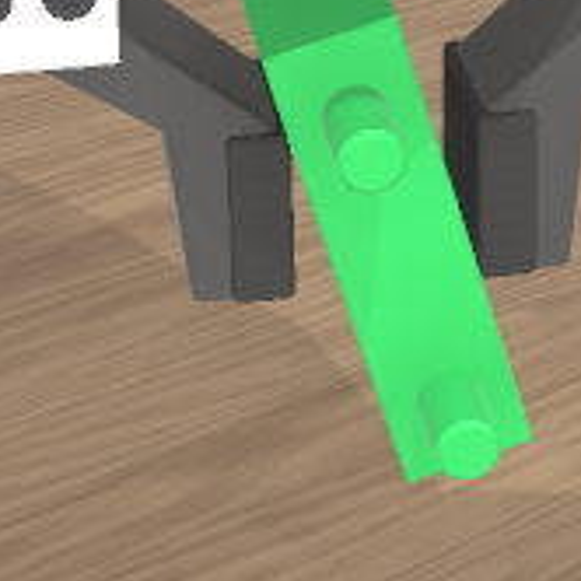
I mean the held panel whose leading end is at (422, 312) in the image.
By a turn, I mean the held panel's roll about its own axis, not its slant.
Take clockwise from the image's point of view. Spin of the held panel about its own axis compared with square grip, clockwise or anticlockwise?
anticlockwise

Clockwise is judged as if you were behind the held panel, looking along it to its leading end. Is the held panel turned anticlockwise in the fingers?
no

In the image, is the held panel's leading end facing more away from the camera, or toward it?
toward
